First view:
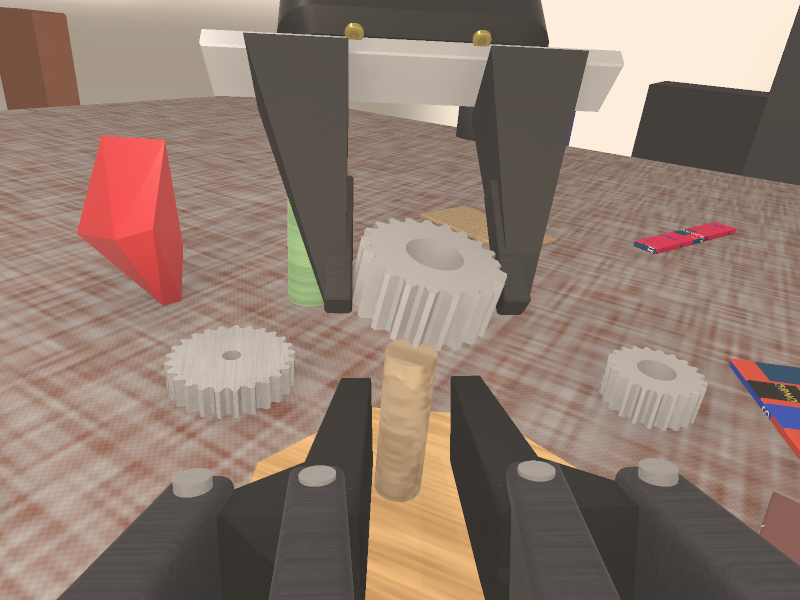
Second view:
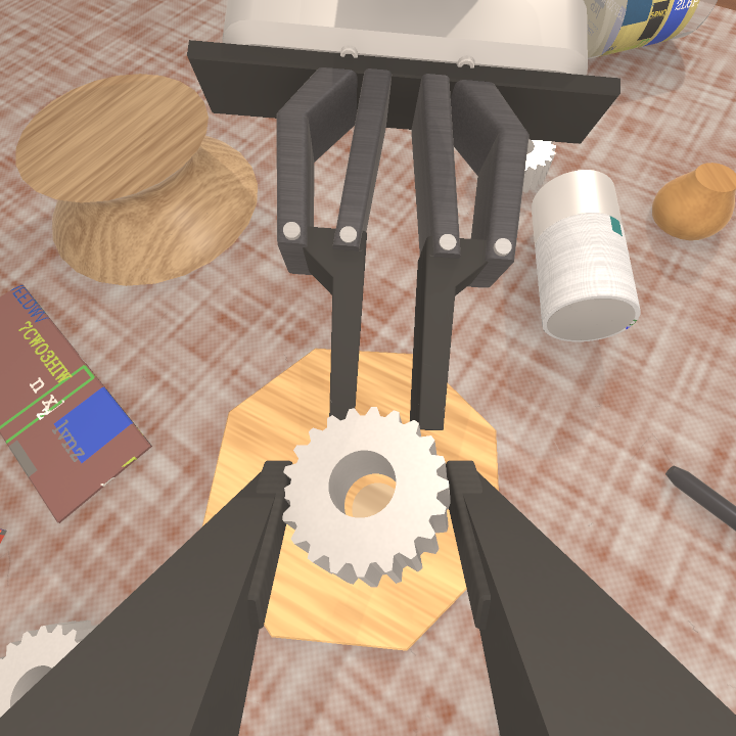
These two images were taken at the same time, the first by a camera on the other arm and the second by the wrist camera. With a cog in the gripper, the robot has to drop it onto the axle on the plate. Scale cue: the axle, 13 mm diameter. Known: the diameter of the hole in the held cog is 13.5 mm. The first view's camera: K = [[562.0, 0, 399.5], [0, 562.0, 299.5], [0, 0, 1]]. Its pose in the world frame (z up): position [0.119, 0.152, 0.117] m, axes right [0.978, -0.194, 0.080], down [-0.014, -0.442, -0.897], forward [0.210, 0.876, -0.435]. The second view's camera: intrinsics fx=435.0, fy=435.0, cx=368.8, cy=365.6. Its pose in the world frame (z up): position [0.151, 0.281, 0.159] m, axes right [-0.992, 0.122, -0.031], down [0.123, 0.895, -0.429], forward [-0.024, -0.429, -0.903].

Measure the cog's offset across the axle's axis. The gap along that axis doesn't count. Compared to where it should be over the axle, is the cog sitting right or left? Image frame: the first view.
right
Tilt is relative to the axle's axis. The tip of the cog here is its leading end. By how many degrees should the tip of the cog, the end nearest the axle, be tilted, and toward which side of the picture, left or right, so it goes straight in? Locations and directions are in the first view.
10° to the right
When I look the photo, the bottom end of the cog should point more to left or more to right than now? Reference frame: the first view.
right
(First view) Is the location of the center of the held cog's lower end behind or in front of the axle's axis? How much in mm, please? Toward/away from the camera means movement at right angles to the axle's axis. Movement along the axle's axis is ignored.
behind, 0.4 mm
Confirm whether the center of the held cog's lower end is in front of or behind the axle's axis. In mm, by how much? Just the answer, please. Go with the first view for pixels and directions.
behind, 0.4 mm
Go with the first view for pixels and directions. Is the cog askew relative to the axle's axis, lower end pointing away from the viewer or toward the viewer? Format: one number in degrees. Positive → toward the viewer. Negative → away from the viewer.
-7
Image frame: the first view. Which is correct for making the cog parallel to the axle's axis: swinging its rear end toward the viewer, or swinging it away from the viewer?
away
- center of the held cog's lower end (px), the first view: (419, 304)
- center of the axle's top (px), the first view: (411, 352)
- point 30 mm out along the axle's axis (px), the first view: (423, 236)
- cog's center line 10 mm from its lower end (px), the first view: (430, 269)
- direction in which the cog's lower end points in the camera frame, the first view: [-0.24, 0.81, 0.54]
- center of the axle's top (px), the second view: (377, 509)
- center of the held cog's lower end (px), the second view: (374, 503)
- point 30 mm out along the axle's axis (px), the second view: (375, 488)
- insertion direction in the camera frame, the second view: [0.03, 0.43, 0.90]
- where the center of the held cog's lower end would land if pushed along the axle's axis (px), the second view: (375, 510)
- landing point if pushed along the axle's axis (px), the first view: (414, 351)
